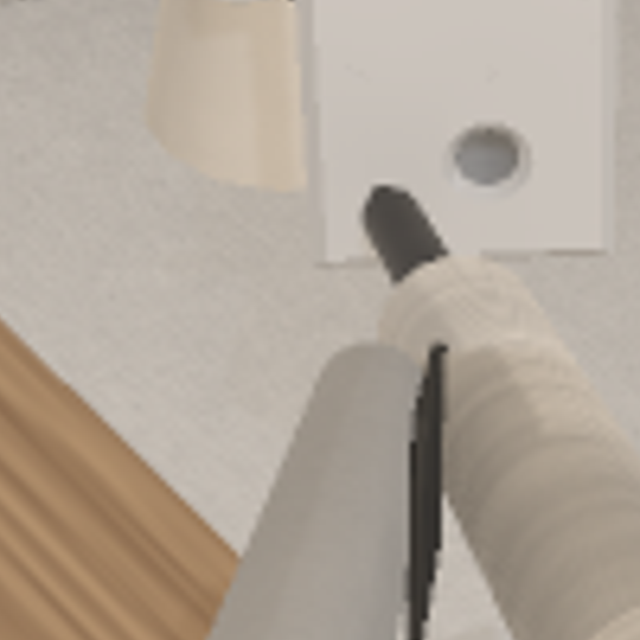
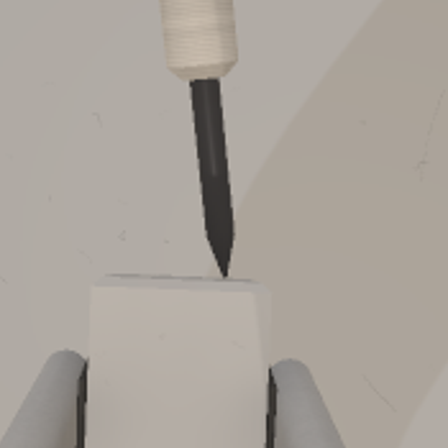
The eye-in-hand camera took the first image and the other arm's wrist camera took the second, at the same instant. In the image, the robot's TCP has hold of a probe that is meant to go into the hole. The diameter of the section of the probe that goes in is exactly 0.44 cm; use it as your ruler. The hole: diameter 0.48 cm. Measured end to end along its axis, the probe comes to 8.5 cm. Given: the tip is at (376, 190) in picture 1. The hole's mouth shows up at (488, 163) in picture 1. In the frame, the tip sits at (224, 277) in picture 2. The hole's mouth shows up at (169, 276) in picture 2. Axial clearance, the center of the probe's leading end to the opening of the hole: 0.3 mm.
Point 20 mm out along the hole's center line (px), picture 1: (505, 302)
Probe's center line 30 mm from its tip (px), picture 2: (204, 78)
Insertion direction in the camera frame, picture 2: [-0.04, 1.00, 0.02]
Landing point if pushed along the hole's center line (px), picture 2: (224, 278)
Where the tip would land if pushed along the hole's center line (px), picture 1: (376, 188)
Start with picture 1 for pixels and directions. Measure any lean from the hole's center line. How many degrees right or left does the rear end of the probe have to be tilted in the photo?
9° left.
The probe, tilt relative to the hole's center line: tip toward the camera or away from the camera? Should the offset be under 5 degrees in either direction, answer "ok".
Away
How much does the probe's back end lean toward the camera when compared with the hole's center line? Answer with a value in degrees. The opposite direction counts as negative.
12
